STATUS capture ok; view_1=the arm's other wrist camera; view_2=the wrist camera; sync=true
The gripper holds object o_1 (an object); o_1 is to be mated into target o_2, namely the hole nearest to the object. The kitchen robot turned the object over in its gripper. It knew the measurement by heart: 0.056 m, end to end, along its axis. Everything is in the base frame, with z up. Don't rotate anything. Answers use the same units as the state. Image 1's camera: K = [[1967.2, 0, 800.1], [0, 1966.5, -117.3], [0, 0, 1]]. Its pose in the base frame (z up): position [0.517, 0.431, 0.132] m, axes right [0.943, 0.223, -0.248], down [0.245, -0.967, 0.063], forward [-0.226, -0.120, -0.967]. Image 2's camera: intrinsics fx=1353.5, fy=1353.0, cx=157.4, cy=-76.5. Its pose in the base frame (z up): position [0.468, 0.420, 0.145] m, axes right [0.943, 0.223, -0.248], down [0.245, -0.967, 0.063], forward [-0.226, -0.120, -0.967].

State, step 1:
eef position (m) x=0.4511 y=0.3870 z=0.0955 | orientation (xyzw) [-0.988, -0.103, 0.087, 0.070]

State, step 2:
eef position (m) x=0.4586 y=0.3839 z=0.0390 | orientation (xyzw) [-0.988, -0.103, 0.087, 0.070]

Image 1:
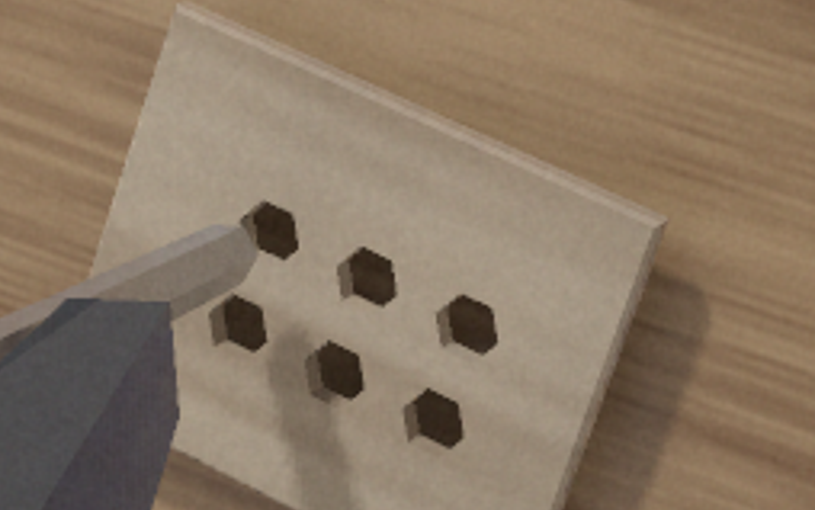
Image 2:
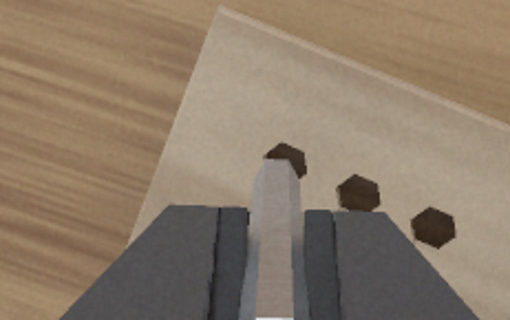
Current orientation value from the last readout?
[-0.988, -0.103, 0.087, 0.070]
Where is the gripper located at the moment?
x=0.4586 y=0.3839 z=0.0390
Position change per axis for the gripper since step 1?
x=0.0075 y=-0.0031 z=-0.0565
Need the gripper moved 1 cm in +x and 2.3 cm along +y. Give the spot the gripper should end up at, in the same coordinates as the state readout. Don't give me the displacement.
x=0.4686 y=0.4069 z=0.0390
